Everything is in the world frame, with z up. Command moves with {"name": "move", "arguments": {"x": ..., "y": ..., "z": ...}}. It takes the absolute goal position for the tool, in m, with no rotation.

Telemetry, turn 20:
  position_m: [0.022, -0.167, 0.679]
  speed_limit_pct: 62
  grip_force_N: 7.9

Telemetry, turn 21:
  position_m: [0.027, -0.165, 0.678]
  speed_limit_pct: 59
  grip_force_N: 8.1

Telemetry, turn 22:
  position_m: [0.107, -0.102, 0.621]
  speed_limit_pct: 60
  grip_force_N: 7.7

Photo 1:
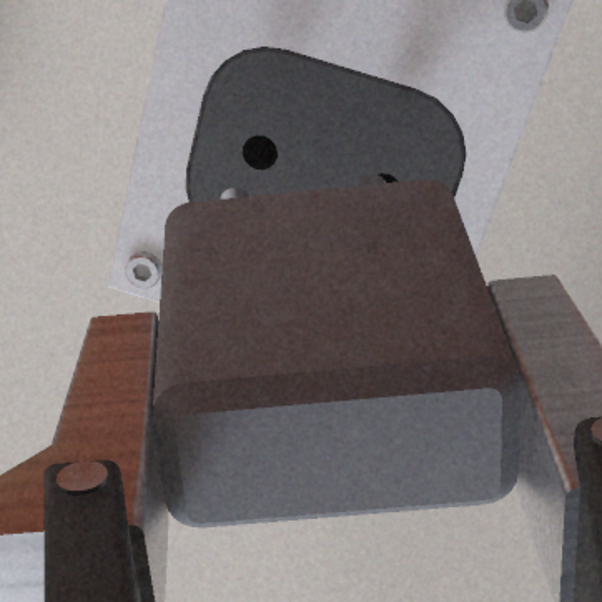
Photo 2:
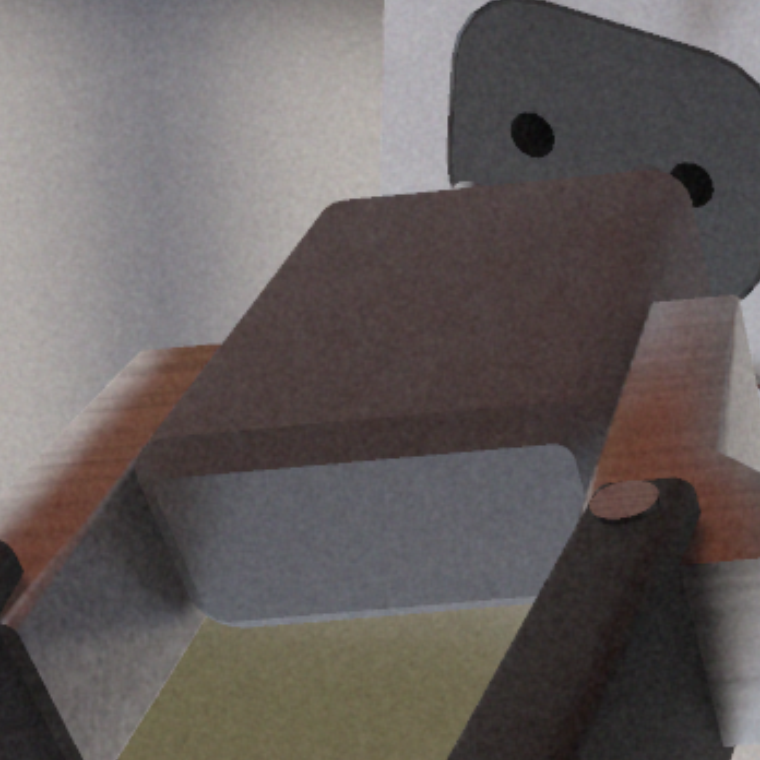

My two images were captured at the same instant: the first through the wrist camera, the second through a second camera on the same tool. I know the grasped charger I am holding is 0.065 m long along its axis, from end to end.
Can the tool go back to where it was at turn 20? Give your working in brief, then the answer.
Now at [0.107, -0.102, 0.621]
Move by [-0.085, -0.065, 0.058]
x: 0.107 - 0.085 = 0.022
y: -0.102 - 0.065 = -0.167
z: 0.621 + 0.058 = 0.679
So: {"name": "move", "arguments": {"x": 0.022, "y": -0.167, "z": 0.679}}

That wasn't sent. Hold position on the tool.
{"name": "move", "arguments": {"x": 0.107, "y": -0.102, "z": 0.621}}
